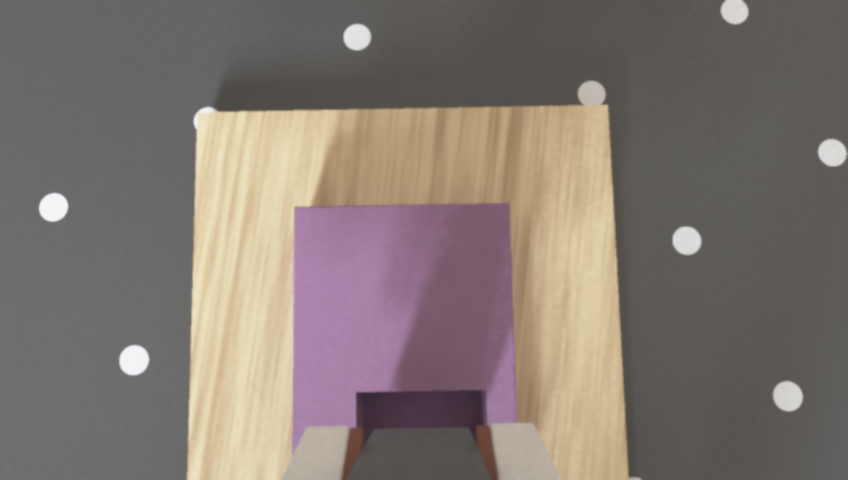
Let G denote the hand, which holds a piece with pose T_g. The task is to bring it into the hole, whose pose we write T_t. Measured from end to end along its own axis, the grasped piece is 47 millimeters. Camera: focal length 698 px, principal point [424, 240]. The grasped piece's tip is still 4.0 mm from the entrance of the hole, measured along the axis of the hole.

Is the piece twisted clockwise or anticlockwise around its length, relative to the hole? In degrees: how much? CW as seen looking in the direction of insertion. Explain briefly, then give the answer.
Across its tip, its midline runs from [378, 444] to [464, 443]
Matched to the hole, that would run from [378, 444] to [464, 443]
So it's rolled about 0°
Answer: 0°

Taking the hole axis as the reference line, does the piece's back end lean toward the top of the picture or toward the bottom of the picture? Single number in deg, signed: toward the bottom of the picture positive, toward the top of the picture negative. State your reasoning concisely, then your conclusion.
Tip at [421, 443]
20 mm back along its center line: [420, 467]
If it were straight, that would be at [420, 467]
The difference has a component of 0.1 px toward the bottom of the picture
At about 7.77 px/mm, that's 0.1 / 7.77 = 0.0 mm
Its back end leans asin(0.0 / 20) = 0° that way
Answer: 0

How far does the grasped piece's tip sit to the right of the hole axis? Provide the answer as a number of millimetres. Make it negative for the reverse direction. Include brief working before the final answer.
Tip at [421, 443], hole at [421, 427]
Gap along the axis ≈ 4.0 mm
Pushed straight in, it lands at [421, 440]
Its miss has a component of 0.2 px to the right
Scale that way ≈ 5.97 px/mm
Offset = 0.2 / 5.97 = 0.0 mm
Answer: 0.0

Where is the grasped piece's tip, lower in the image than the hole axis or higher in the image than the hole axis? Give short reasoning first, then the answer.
Tip at [421, 443], hole at [421, 427]
Gap along the axis ≈ 4.0 mm
Pushed straight in, it lands at [421, 440]
Its miss has a component of 12.7 px toward the bottom of the picture
Scale that way ≈ 6.14 px/mm
Offset = 12.7 / 6.14 = 2.1 mm
Answer: Lower

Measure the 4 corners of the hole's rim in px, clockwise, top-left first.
[355, 392], [486, 389], [488, 463], [356, 465]

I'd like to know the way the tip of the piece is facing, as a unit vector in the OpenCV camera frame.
[0.00, 0.13, 0.99]
